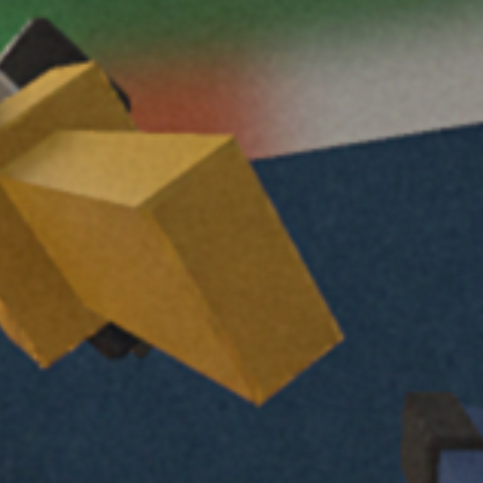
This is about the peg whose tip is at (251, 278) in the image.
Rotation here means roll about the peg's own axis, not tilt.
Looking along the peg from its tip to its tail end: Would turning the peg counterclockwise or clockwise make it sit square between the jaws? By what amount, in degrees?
Counterclockwise, 12 deg
